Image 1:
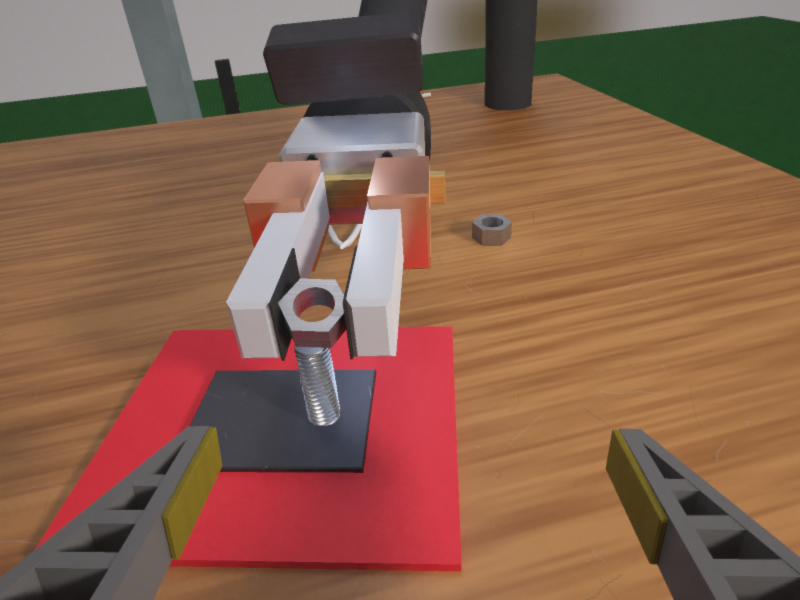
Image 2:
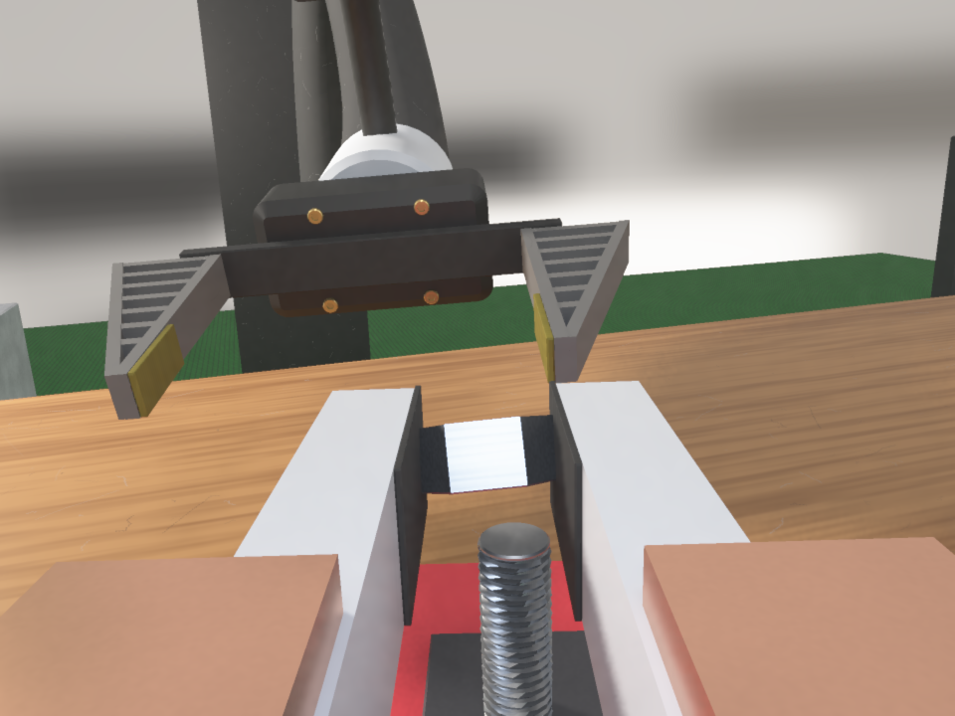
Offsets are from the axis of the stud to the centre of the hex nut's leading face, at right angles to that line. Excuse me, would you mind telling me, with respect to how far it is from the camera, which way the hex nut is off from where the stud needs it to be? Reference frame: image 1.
Too near the camera
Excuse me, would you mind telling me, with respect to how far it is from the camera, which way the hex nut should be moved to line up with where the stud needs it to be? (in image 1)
Farther from the camera
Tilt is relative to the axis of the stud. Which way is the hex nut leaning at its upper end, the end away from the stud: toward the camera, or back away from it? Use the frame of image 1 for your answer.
Toward the camera
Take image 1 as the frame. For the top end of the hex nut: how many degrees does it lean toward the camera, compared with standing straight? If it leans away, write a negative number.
+21.9°
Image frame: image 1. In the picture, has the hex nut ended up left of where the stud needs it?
No
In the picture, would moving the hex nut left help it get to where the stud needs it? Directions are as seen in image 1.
Yes
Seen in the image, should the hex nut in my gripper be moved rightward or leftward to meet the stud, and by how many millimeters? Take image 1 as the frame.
Leftward, 3.3 mm
